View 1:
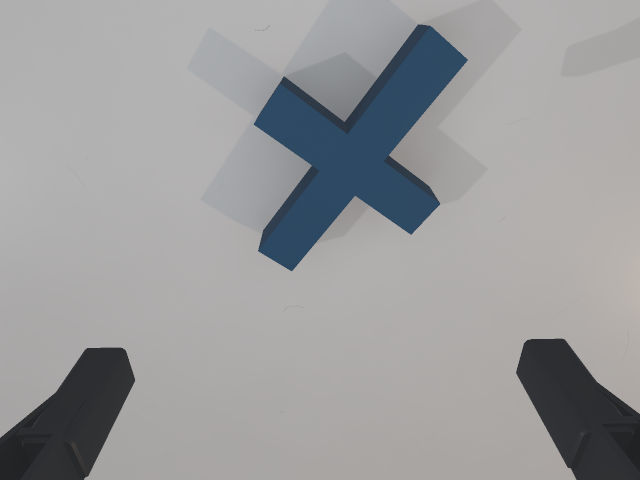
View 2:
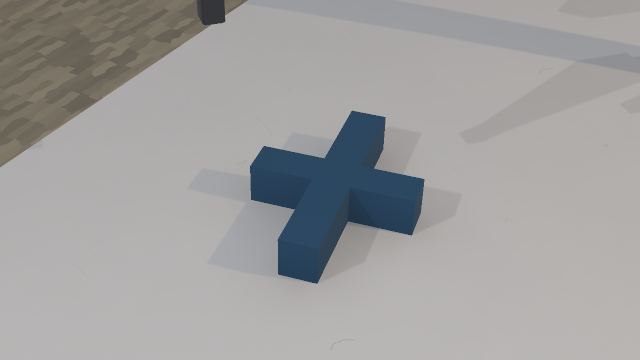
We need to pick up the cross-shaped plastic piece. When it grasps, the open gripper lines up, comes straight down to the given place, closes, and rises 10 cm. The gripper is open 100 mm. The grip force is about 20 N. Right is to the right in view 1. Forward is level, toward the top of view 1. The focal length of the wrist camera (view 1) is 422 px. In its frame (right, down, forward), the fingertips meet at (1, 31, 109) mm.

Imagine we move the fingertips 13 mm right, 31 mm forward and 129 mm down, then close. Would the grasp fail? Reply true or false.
false

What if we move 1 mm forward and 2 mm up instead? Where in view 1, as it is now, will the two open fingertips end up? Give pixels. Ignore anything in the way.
(127, 369) and (523, 361)

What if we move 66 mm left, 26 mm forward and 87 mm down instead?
(39, 160) and (283, 155)

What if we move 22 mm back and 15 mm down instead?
(165, 381) and (482, 375)

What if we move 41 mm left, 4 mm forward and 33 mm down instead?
(41, 278) and (351, 272)
